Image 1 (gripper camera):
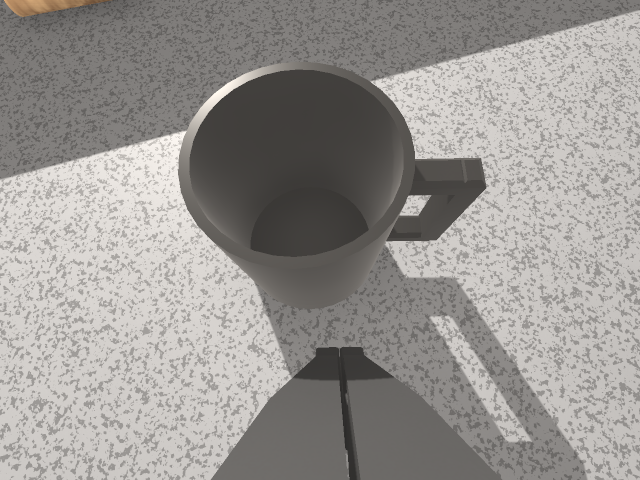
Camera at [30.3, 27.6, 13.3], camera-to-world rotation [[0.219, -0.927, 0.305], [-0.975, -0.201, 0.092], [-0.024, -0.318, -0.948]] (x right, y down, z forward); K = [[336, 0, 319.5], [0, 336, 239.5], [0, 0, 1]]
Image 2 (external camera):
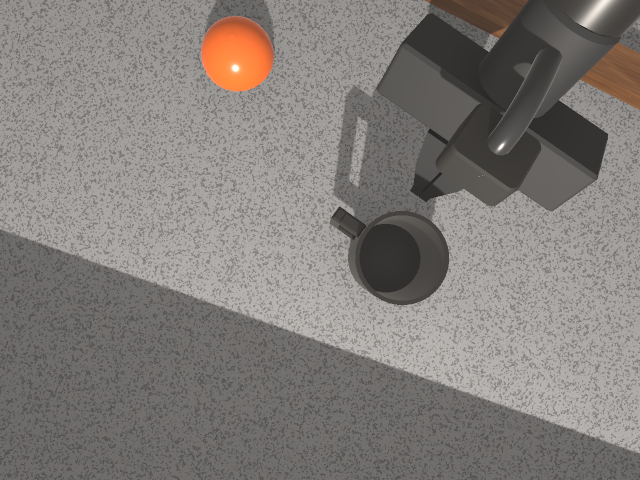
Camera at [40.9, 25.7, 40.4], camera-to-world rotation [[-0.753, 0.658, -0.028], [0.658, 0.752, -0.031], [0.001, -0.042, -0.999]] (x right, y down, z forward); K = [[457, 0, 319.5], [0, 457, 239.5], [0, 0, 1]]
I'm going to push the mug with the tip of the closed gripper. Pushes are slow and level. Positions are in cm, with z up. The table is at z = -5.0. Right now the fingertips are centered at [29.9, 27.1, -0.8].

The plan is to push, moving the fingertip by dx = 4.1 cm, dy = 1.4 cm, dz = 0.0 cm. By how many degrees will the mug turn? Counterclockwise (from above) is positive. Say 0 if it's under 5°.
0
